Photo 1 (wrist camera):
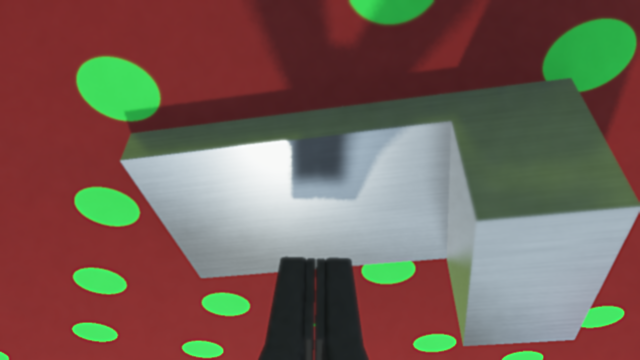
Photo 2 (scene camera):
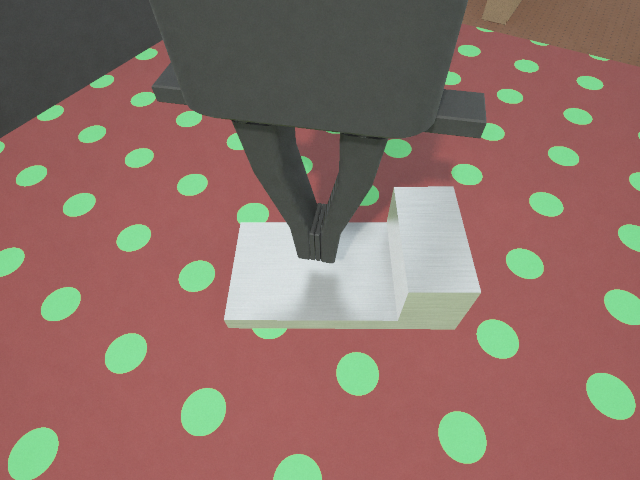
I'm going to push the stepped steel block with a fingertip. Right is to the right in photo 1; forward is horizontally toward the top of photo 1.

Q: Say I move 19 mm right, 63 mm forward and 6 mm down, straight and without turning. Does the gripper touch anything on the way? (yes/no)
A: no

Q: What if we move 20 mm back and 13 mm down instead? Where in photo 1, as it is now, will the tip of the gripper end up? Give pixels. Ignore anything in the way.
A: [316, 272]

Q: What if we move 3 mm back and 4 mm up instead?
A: [315, 296]
